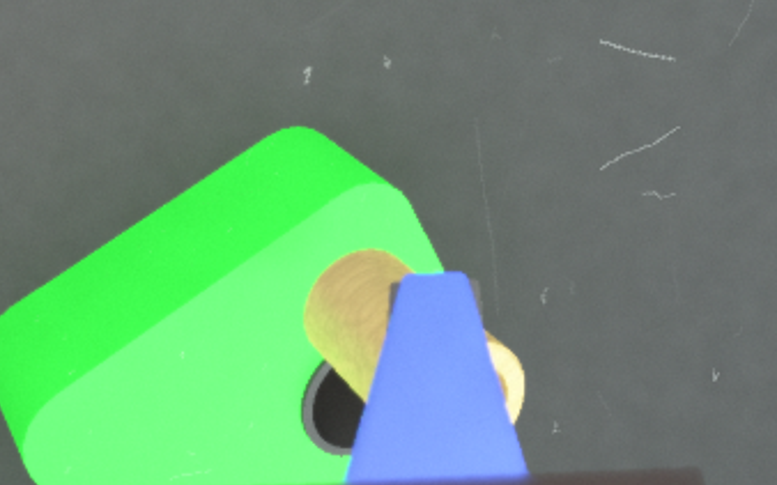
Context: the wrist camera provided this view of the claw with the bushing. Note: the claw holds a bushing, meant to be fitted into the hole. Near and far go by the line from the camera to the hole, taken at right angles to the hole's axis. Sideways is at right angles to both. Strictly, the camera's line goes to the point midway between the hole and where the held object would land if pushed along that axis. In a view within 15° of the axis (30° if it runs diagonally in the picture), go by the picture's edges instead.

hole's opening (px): (364, 396)
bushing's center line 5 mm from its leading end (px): (375, 319)
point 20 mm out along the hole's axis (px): (424, 461)
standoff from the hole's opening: 1.58 cm
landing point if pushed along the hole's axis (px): (312, 260)
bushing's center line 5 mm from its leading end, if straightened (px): (375, 319)
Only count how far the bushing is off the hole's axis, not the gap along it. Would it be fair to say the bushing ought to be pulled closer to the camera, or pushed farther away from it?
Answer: pushed
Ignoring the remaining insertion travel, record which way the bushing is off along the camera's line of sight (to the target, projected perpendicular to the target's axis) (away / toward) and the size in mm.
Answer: Toward, 26.0 mm
